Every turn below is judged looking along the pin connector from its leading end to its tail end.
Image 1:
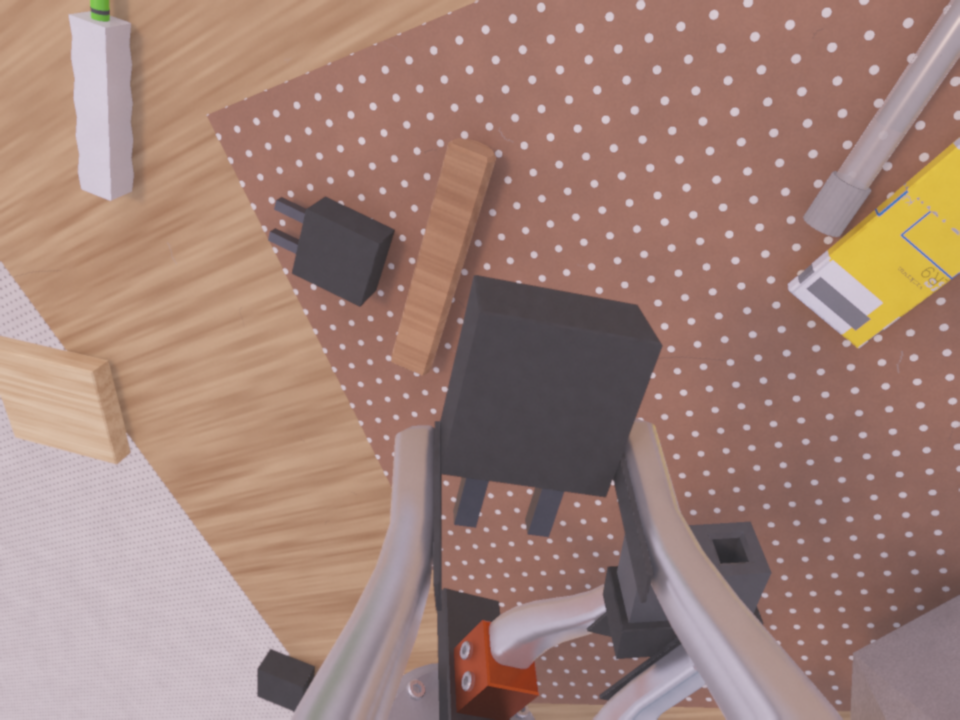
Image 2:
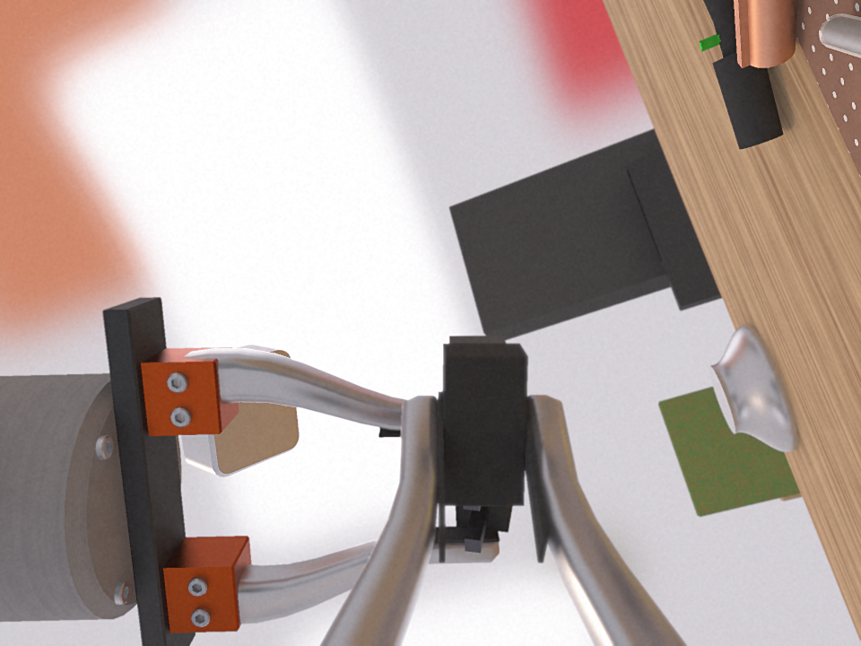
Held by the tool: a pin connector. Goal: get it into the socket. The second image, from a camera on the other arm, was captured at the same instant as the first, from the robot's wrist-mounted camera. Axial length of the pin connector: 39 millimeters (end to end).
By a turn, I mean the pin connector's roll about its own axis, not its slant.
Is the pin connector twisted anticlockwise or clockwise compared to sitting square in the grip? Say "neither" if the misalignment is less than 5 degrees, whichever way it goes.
neither
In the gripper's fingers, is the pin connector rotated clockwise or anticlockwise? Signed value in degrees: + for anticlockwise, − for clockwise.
-2
